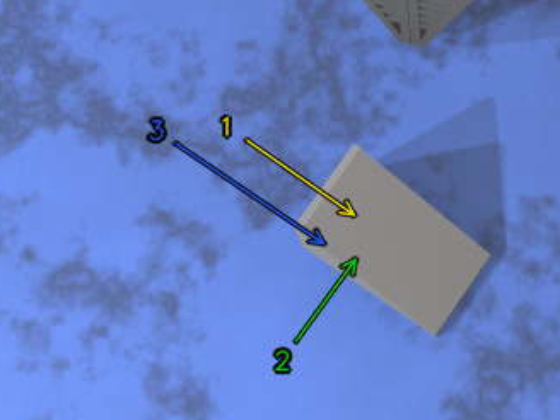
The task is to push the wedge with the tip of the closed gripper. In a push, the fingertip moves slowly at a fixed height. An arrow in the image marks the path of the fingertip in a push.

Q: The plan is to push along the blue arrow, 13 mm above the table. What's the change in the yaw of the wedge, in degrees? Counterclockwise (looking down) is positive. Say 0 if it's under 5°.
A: 23
